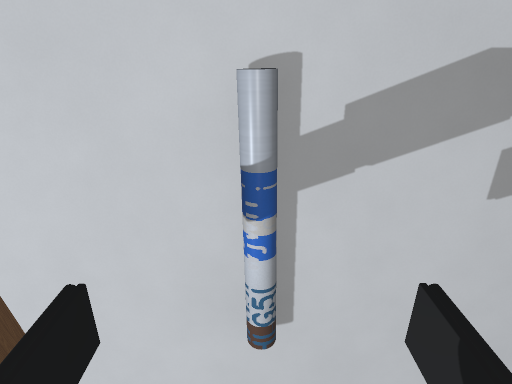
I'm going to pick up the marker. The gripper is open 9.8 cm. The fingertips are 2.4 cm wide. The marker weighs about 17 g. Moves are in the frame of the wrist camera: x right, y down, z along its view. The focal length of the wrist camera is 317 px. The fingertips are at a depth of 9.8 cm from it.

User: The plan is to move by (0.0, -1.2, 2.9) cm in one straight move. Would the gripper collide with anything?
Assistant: No
